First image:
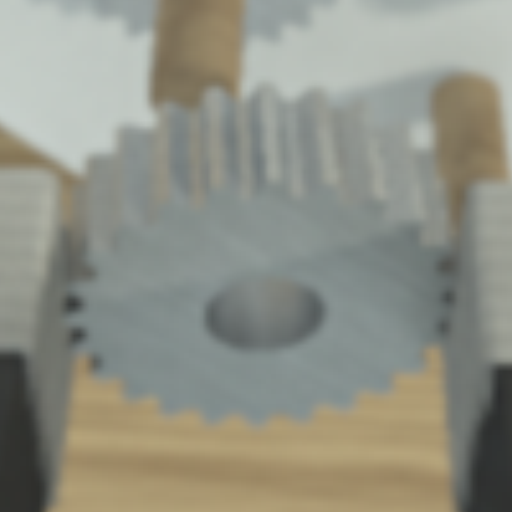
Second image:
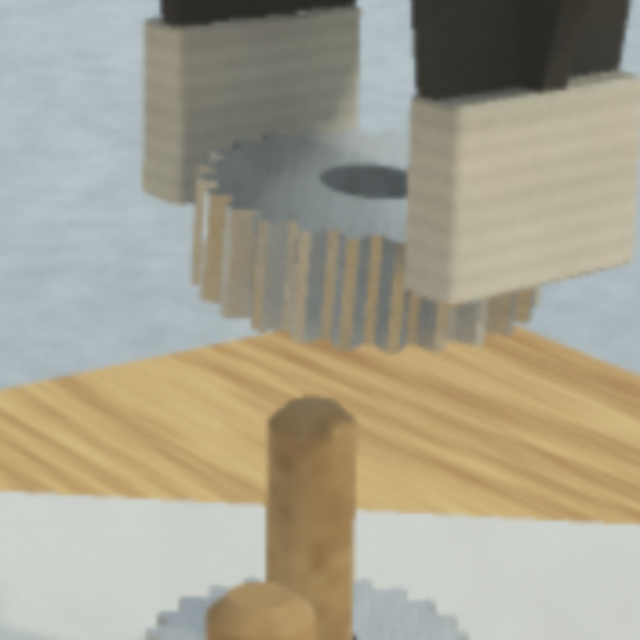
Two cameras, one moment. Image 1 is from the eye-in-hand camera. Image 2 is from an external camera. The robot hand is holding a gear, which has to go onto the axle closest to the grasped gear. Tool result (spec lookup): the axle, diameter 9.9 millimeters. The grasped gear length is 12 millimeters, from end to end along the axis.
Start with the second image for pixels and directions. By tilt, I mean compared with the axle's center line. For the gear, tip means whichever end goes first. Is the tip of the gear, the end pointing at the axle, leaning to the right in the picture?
No
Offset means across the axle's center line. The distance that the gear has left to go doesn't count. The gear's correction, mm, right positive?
-5 mm
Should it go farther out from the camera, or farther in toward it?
Farther out from the camera, 5 mm.
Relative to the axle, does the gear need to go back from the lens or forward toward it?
Back from the lens, 5 mm.
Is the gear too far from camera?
No
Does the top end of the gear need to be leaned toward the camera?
No
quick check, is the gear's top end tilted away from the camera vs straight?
no
